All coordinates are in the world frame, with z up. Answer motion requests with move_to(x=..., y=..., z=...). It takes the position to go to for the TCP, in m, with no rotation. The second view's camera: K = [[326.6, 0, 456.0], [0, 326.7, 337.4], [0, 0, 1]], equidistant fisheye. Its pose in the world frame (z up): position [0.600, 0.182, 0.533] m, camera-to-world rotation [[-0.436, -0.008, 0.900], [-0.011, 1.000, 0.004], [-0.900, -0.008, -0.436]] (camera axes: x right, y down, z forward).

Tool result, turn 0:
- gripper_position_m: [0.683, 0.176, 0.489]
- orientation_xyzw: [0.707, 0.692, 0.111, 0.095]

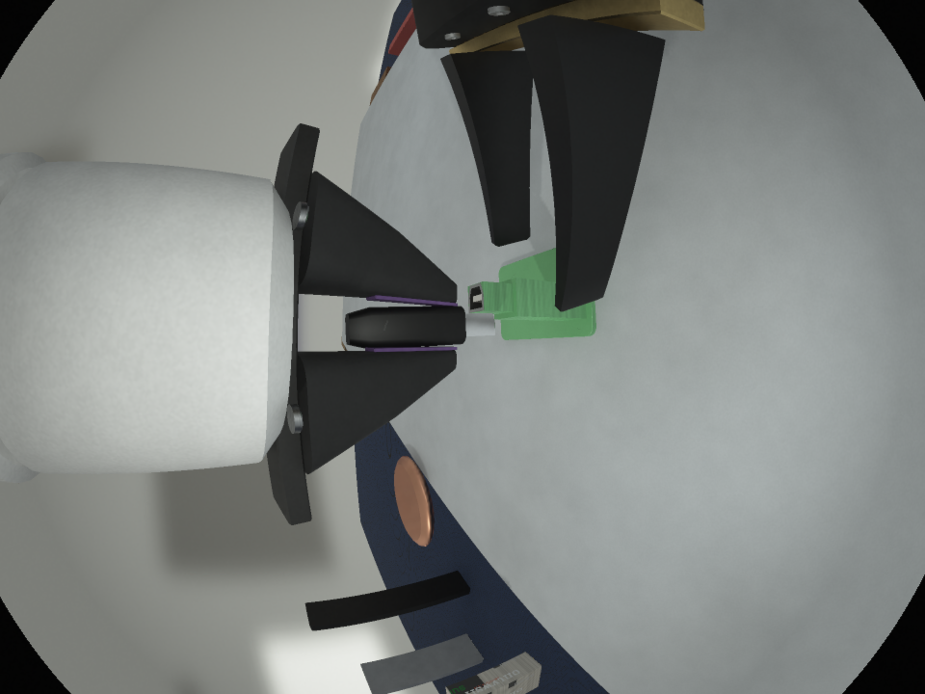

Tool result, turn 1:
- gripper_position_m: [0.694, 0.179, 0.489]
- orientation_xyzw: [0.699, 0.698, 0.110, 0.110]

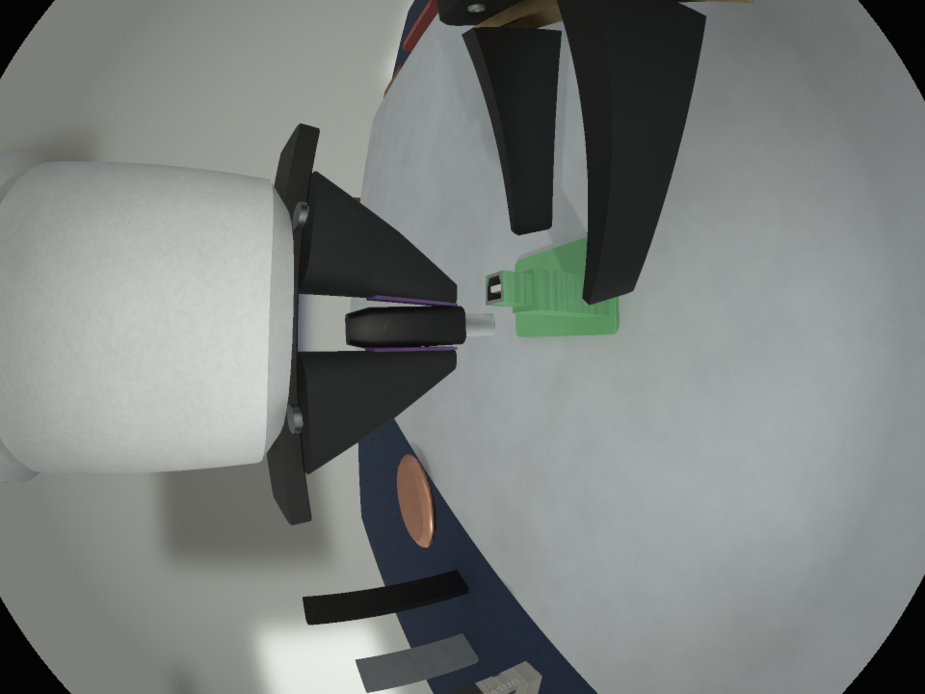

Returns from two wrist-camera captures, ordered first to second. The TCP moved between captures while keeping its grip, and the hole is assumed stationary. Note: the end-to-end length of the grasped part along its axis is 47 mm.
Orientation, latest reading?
[0.699, 0.698, 0.110, 0.110]
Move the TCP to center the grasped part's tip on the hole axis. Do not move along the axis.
move_to(x=0.691, y=0.167, z=0.489)
